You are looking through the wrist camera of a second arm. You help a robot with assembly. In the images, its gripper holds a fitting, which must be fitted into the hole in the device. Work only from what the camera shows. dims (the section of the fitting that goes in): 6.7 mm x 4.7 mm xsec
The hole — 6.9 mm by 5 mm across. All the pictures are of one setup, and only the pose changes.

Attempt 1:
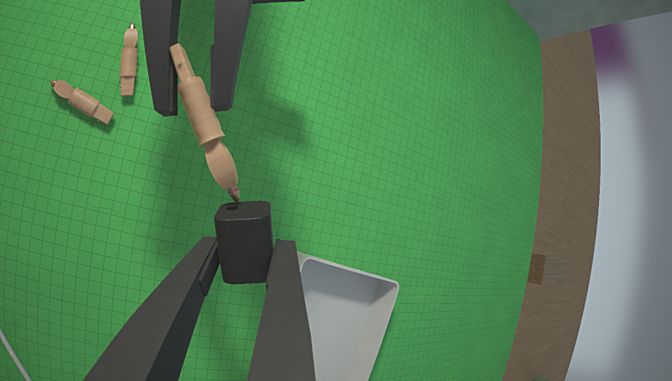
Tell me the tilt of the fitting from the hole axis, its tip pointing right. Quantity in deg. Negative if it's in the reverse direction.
19
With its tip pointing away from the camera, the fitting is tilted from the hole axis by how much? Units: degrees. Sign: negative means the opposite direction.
-9
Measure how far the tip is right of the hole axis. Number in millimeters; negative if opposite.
3
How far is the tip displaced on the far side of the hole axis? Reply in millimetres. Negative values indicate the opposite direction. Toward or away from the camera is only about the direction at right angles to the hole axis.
3

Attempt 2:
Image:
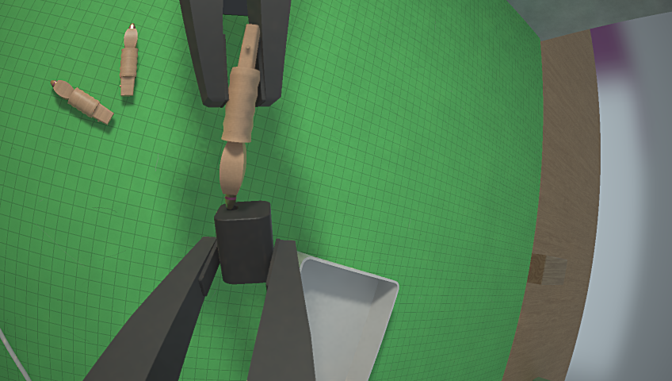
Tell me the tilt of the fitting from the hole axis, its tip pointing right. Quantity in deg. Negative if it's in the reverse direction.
-10
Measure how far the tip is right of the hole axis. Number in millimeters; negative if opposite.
-1
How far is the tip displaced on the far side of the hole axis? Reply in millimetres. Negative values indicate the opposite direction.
-4

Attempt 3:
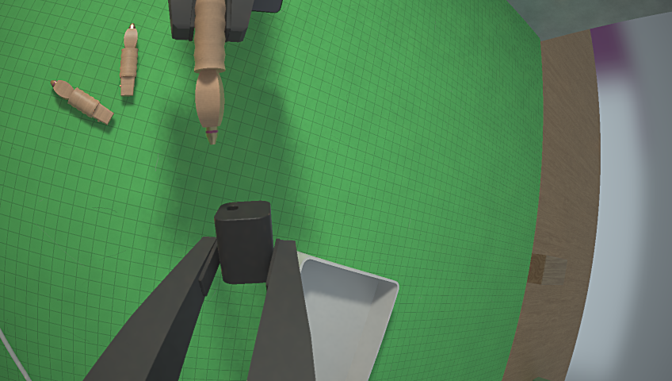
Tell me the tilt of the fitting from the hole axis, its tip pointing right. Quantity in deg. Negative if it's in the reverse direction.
0
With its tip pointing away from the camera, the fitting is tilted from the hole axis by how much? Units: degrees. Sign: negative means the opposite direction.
0
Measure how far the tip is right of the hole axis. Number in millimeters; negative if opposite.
-6
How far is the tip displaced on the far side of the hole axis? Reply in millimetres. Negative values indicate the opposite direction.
-8

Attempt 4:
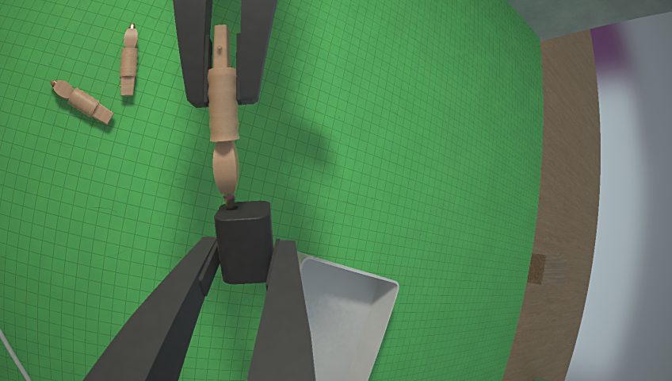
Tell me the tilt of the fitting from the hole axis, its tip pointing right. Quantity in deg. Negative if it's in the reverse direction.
0
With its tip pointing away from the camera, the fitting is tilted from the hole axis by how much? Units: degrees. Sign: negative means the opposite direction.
0
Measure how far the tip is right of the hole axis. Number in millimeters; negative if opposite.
-1
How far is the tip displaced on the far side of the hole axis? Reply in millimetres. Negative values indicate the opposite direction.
-2
